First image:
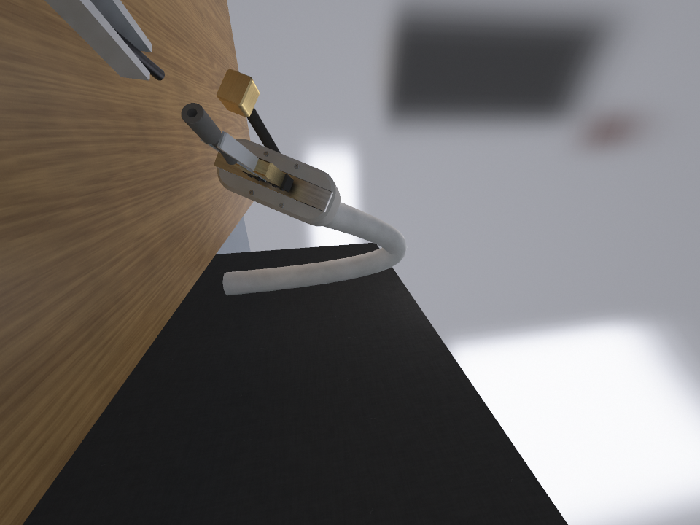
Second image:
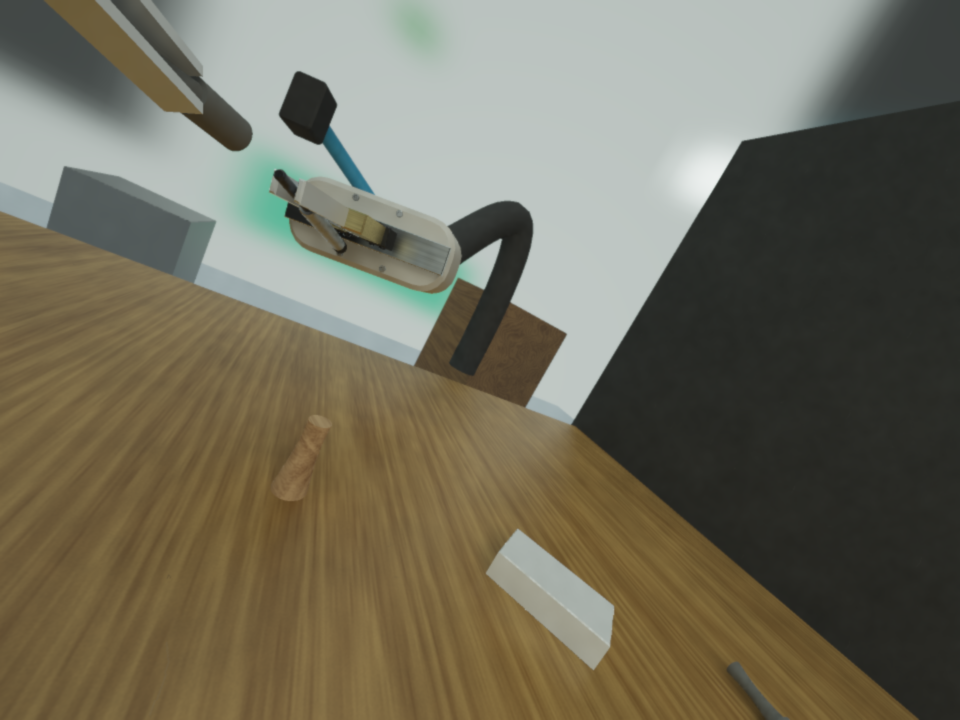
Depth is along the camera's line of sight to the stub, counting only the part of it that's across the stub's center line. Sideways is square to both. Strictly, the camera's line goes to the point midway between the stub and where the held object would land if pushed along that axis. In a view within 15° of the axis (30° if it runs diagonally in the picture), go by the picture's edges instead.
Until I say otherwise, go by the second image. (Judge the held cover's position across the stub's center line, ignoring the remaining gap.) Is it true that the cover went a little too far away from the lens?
Yes

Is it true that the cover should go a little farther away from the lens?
No

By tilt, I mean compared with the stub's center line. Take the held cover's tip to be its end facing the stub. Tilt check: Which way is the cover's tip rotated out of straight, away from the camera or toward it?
The tip is rotated 7° toward the camera.

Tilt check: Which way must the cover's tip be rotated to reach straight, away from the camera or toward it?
The tip must be rotated 7° away from the camera.

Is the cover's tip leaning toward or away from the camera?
It's leaning toward the camera.

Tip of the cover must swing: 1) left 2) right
1

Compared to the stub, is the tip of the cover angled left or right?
Right.

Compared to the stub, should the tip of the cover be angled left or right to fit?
Left.

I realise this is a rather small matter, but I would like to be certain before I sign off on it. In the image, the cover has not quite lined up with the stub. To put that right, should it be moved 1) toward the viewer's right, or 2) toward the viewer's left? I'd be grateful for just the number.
1
